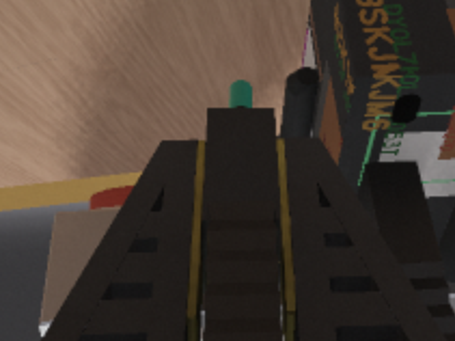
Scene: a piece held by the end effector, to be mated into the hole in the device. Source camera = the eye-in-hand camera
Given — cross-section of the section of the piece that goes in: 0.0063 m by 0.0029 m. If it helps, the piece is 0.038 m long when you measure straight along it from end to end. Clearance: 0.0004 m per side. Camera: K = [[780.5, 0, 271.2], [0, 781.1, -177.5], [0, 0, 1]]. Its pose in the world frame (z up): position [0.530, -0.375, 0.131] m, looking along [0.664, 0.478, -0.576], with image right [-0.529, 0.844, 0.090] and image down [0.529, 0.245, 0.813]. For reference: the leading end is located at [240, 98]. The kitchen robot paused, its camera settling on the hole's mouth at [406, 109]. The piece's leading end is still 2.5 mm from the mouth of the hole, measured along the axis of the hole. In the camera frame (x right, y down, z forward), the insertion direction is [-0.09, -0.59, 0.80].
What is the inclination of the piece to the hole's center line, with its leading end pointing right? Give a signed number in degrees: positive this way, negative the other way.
1
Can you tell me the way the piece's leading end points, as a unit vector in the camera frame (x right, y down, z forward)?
[-0.04, -0.36, 0.93]
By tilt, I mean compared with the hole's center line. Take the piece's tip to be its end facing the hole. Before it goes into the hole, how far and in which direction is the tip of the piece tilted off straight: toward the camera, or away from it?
16° away from the camera
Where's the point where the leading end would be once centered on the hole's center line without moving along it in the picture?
[410, 125]
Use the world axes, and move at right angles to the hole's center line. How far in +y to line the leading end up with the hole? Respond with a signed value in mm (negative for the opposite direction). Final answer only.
24.4
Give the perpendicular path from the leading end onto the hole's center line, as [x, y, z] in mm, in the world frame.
[-4.1, 24.4, 3.0]
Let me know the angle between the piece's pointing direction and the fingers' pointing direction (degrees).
0°
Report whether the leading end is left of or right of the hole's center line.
Left
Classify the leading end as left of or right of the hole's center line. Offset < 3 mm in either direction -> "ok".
Left
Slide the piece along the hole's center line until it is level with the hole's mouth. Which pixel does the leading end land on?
[239, 82]
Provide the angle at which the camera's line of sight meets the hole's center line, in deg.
58°
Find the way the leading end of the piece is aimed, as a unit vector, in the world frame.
[0.45, 0.32, -0.83]
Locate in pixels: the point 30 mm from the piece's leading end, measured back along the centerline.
[241, 322]
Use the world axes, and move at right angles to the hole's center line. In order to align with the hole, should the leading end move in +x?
No
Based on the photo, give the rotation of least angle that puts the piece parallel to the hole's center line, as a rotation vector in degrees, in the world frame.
[-10, 12, -1]
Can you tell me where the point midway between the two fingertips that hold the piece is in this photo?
[241, 167]
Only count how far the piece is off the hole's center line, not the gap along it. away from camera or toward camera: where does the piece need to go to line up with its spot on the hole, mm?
away from camera, 12.4 mm
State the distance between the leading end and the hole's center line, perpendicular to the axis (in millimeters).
24.9 mm
